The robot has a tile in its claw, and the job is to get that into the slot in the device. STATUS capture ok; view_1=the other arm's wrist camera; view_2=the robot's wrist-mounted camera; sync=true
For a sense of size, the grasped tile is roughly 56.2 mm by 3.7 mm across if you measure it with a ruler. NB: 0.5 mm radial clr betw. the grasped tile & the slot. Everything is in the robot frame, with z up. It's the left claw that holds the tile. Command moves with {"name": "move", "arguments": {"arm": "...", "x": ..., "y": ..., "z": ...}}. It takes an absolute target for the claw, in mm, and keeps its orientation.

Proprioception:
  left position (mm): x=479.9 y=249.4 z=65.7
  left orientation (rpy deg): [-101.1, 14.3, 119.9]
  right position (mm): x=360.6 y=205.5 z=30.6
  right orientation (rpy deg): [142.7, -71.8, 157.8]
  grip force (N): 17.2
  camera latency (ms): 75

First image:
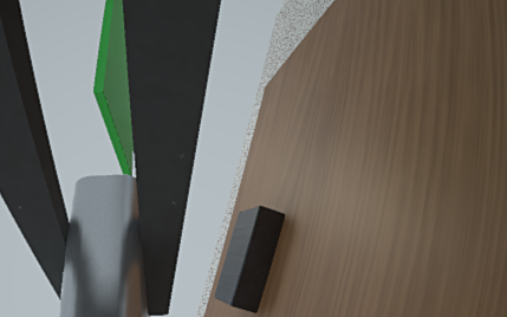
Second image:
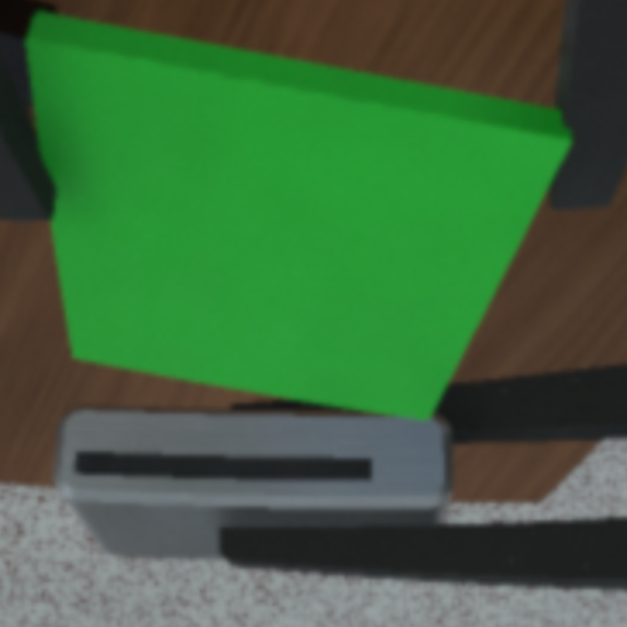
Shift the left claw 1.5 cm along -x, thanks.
{"name": "move", "arguments": {"arm": "left", "x": 464.9, "y": 249.4, "z": 65.7}}
